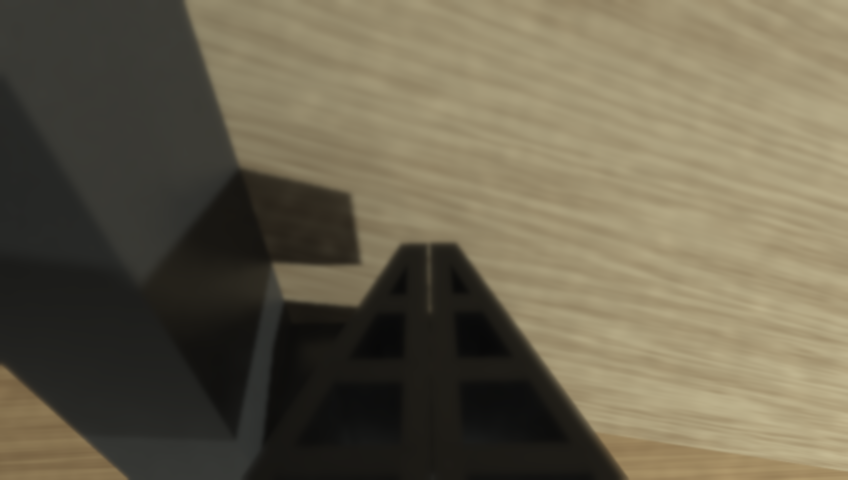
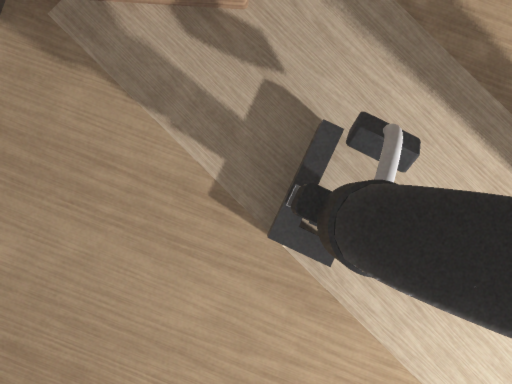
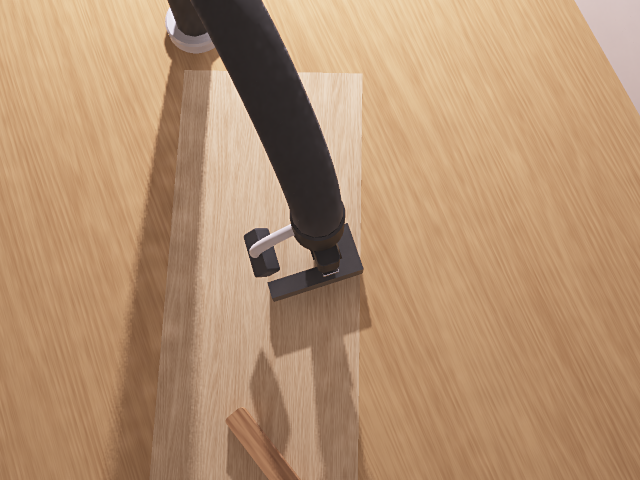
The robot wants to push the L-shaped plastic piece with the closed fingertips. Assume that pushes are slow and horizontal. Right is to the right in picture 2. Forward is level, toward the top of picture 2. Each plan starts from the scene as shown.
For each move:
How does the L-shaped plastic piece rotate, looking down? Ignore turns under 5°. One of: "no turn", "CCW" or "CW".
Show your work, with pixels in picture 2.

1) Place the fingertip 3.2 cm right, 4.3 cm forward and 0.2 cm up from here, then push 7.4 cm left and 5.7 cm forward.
Center of mass: (306, 199)
Path: (364, 174) to (292, 118)
Looking along the push, its line passes 5.7 cm right of the center of mass.
Pushing on the right turns it counterclockwise.
Answer: CCW

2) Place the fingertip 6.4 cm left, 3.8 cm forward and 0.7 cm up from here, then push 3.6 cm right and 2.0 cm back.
Center of mass: (306, 199)
Path: (269, 179) to (306, 198)
Looking along the push, its line passes 0.1 cm left of the center of mass.
That leaves almost no lever to turn it.
Answer: no turn

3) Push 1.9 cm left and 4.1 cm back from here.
Center of mass: (306, 199)
Path: (332, 216) to (313, 257)
Looking along the push, its line passes 3.2 cm left of the center of mass.
Pushing on the left turns it clockwise.
Answer: CW

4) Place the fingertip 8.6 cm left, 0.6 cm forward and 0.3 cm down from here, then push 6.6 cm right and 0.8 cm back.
Center of mass: (306, 199)
Path: (247, 210) to (312, 218)
Looking along the push, its line passes 1.9 cm right of the center of mass.
Pushing on the right turns it counterclockwise.
Answer: CCW

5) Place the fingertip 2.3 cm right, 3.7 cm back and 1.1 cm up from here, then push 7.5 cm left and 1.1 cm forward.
Center of mass: (306, 199)
Path: (357, 254) to (281, 243)
Looking along the push, its line passes 4.7 cm left of the center of mass.
Pushing on the left turns it clockwise.
Answer: CW

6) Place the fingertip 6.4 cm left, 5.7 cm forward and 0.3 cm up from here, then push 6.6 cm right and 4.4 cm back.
Center of mass: (306, 199)
Path: (269, 160) to (334, 203)
Looking along the push, its line passes 1.2 cm left of the center of mass.
Pushing on the left turns it clockwise.
Answer: CW
